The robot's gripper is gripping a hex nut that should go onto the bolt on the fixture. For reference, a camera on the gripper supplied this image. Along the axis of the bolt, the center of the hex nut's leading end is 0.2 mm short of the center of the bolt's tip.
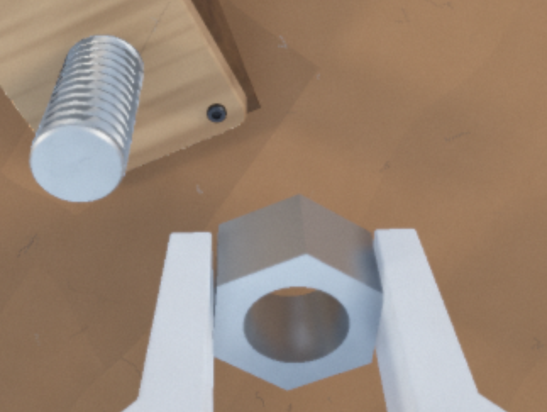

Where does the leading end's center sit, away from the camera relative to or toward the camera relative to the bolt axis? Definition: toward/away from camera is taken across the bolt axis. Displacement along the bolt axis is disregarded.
away
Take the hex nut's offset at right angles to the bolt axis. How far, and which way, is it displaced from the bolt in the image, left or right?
36.7 mm right
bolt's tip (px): x=76, y=166
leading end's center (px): x=290, y=260
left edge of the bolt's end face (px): x=31, y=163
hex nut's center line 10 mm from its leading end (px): x=294, y=307
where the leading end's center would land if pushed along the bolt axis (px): x=290, y=259
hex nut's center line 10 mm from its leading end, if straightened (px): x=294, y=307
